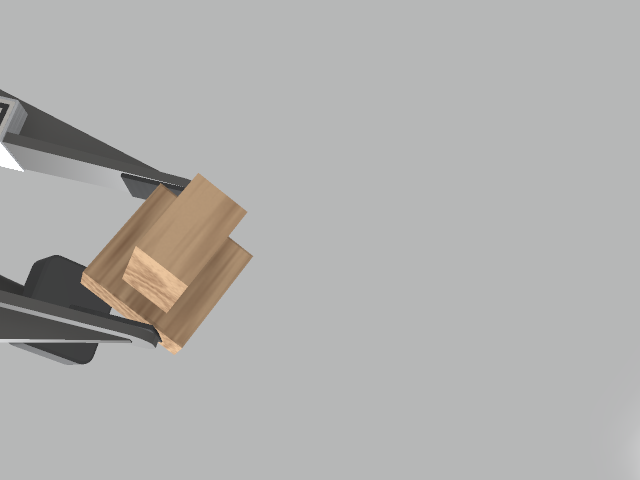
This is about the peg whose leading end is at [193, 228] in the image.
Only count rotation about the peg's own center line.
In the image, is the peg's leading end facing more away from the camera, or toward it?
Toward

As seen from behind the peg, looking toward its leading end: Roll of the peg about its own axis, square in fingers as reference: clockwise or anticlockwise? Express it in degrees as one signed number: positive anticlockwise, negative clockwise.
19

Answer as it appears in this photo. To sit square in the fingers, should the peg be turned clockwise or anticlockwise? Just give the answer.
Anticlockwise

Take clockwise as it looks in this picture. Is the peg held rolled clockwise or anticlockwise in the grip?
Clockwise

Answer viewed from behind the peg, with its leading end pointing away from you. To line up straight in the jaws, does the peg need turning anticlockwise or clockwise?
Clockwise
